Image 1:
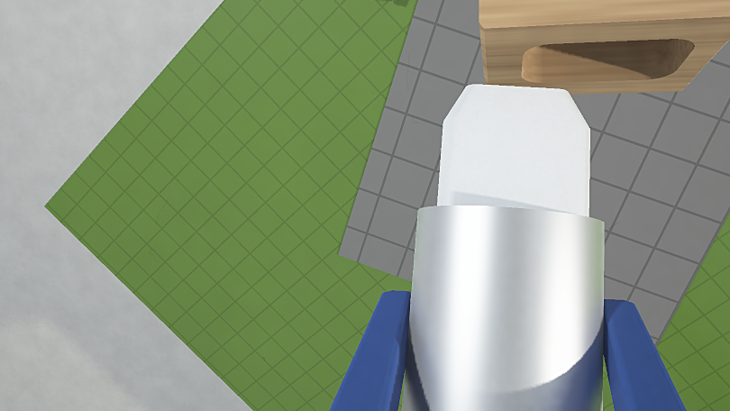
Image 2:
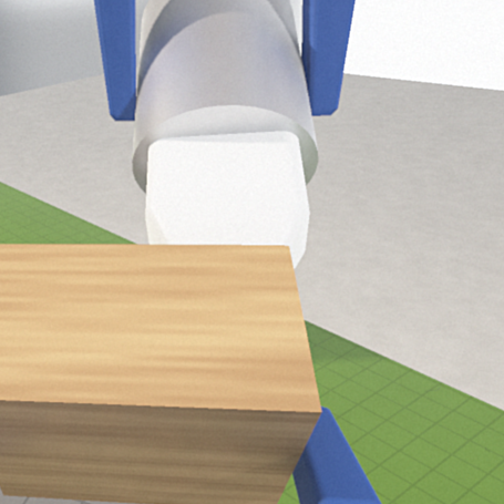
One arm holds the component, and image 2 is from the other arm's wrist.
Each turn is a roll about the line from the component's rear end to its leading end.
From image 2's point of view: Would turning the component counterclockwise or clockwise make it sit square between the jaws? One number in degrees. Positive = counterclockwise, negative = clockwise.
-5.9
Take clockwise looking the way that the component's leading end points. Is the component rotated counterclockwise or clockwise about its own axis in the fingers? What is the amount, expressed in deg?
5.9° clockwise
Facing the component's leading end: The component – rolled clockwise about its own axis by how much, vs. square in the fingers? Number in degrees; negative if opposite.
-5.9
